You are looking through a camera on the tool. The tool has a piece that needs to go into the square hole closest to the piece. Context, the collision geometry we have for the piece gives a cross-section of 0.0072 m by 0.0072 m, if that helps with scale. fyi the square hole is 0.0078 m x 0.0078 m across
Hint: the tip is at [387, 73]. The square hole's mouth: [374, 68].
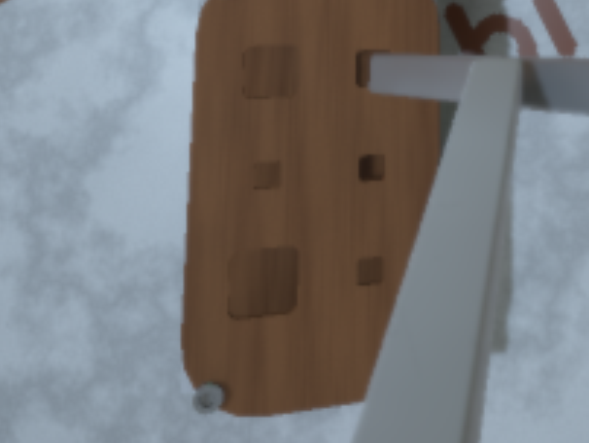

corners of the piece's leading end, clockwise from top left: [372, 56], [403, 56], [401, 90], [370, 90]
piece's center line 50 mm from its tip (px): [530, 82]
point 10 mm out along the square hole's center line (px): [377, 70]
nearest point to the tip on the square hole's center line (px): [382, 74]
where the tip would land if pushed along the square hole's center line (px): [378, 67]
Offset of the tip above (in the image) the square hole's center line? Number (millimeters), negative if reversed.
0.1
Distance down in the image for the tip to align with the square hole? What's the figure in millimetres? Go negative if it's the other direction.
0.1
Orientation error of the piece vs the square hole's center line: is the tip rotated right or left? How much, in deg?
left, 19.5 deg
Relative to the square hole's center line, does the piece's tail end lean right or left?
right
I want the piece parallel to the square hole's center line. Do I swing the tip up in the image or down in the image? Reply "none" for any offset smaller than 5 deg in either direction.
none
